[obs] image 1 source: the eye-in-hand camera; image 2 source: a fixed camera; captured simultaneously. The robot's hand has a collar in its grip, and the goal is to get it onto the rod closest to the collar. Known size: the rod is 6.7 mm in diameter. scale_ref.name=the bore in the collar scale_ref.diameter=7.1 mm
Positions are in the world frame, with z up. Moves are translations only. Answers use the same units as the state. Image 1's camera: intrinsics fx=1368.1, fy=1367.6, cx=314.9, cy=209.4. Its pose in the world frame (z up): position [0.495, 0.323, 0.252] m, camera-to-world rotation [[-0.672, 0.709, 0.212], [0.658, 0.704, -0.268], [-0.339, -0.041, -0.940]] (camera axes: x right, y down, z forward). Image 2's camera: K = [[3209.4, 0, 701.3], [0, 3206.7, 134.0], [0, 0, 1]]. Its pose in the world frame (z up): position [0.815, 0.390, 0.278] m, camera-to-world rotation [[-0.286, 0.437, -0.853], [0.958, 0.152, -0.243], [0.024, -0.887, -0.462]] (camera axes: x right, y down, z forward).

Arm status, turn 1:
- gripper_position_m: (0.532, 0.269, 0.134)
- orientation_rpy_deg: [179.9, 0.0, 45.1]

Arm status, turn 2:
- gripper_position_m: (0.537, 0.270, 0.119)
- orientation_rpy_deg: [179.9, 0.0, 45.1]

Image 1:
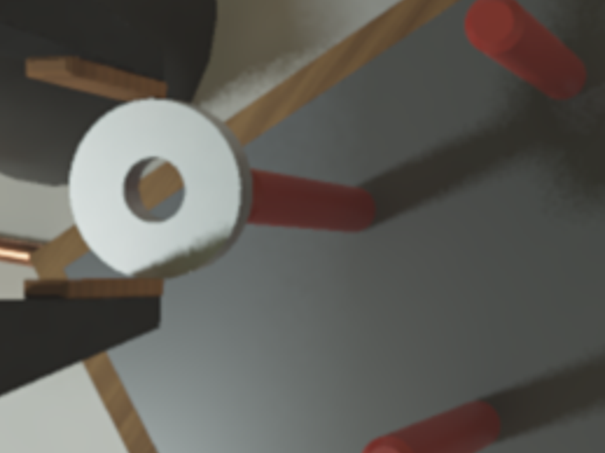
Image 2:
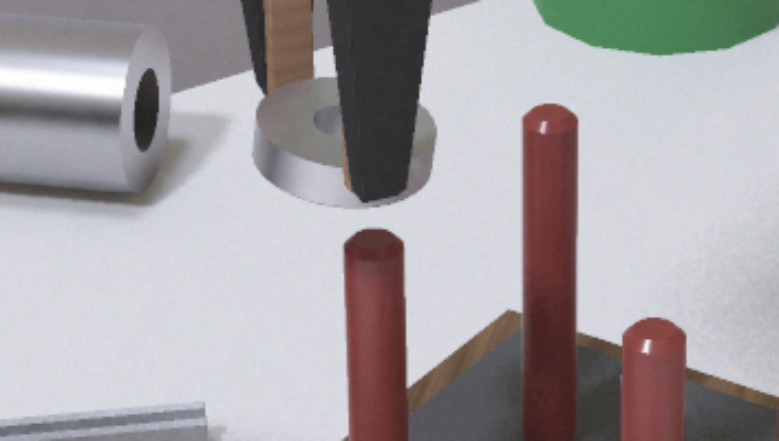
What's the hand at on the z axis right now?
0.119 m
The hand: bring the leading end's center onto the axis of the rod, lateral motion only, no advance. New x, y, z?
(0.535, 0.272, 0.119)
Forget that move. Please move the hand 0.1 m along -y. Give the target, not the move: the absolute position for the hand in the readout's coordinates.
(0.537, 0.170, 0.119)
